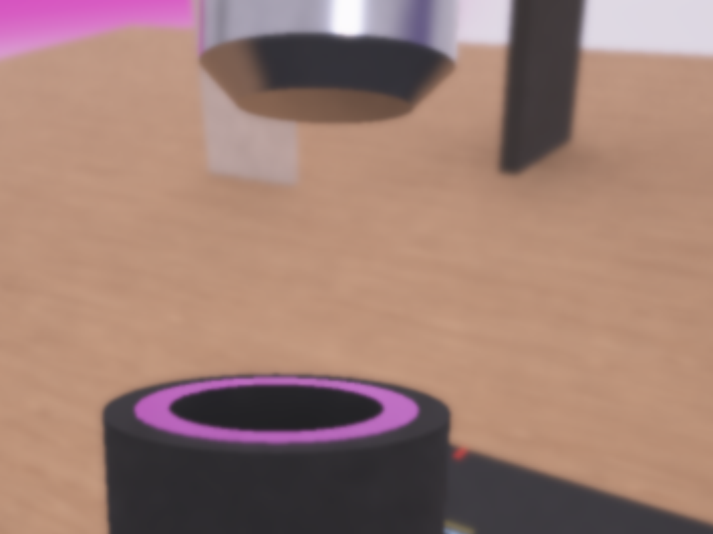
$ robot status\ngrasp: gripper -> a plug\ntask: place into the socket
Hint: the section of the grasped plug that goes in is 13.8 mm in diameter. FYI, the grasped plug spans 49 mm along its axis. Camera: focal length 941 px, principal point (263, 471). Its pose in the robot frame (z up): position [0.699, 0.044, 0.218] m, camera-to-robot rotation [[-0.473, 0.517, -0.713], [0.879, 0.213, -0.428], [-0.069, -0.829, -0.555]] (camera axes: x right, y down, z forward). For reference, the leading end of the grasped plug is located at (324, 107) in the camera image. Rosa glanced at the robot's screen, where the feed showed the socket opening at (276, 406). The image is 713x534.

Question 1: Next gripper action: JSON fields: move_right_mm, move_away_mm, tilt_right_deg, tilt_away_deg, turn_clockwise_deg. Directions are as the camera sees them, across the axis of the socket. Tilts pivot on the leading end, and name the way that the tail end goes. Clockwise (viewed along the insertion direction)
{"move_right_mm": -2.7, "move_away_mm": 6.1, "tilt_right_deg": -2, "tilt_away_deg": -6, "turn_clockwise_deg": 0}

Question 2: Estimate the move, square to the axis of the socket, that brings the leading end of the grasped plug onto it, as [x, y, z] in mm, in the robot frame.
[-4.0, -5.1, -1.6]

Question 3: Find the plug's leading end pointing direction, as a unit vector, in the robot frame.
[0.40, 0.10, -0.91]

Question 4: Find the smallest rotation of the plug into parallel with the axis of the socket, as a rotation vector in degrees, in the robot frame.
[-1, 7, 0]

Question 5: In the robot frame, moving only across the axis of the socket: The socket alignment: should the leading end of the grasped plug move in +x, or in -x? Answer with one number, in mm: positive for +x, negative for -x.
-4.0

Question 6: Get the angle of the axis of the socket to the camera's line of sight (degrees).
77

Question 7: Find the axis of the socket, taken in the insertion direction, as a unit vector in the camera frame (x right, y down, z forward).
[0.00, 0.96, 0.29]

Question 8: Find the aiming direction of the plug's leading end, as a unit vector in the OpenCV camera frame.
[-0.04, 0.98, 0.18]

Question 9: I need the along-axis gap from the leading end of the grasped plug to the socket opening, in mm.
18.0

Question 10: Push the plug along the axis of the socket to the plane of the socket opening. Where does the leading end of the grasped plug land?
(318, 429)
